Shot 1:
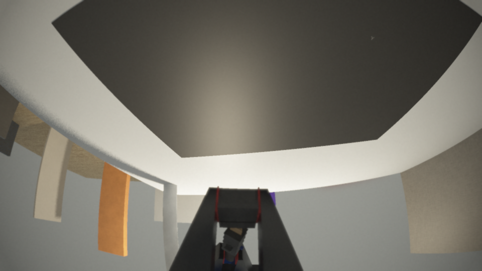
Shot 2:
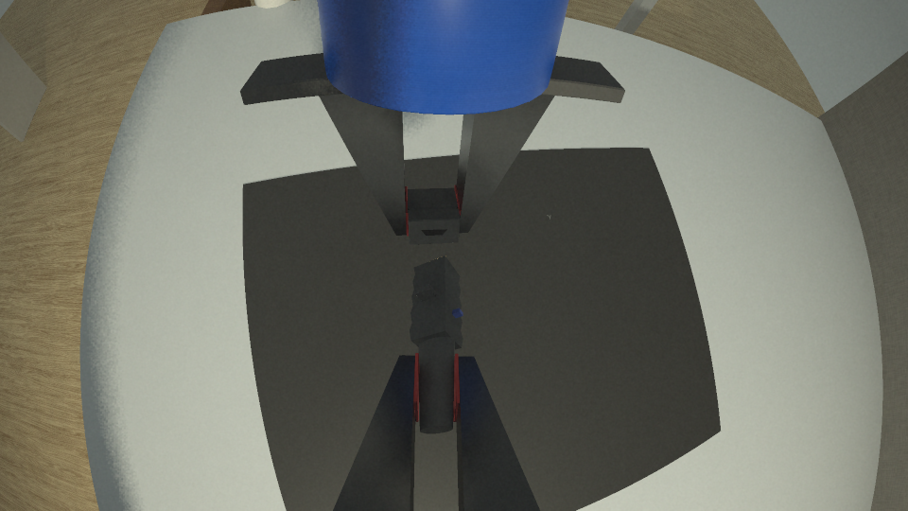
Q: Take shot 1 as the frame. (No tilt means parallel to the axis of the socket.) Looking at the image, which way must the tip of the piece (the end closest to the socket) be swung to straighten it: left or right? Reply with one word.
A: left
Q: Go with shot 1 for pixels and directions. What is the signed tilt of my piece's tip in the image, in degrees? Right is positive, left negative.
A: 5°
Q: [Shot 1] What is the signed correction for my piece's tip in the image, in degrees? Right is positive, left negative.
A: -5°
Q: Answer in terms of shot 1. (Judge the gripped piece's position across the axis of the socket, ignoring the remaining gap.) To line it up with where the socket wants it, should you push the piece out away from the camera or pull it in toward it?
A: Pull in
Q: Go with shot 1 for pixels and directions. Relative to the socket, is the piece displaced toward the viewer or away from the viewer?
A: Away from the viewer
